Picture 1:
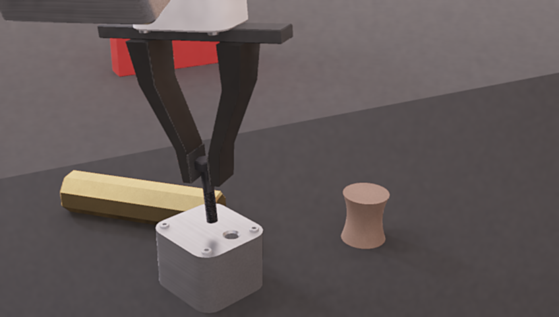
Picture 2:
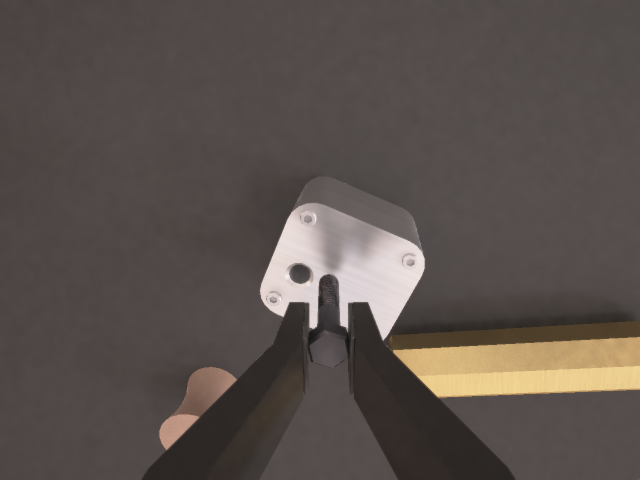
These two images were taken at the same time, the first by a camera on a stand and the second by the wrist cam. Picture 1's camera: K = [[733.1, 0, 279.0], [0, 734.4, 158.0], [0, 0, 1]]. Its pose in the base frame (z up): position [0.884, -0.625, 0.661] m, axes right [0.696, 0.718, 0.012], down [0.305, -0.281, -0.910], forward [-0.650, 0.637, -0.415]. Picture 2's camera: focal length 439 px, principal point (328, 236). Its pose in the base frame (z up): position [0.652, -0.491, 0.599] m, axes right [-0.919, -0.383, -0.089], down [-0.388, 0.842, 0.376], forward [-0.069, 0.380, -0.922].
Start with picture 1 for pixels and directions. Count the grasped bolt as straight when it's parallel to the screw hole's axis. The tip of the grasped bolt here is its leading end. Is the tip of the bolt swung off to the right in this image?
Yes.

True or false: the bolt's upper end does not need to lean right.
false

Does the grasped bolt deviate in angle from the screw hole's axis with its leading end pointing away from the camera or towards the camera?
towards

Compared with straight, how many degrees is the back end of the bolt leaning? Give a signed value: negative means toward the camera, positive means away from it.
+3°

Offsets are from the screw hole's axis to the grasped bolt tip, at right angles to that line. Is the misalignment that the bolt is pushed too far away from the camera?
Yes
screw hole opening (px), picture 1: (231, 234)
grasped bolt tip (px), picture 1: (212, 221)
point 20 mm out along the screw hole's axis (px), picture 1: (230, 198)
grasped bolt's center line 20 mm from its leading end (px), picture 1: (208, 183)
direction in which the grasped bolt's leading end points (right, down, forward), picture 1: [0.07, 0.92, 0.38]
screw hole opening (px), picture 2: (299, 275)
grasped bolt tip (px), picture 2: (328, 282)
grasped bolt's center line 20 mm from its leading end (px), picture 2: (328, 320)
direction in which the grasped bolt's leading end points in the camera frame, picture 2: [0.00, -0.38, 0.92]
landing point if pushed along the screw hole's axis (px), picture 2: (330, 273)
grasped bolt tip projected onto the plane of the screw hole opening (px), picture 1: (212, 231)

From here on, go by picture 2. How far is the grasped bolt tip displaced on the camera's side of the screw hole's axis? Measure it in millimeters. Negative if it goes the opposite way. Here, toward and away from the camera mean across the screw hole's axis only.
3.5

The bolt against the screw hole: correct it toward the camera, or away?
away
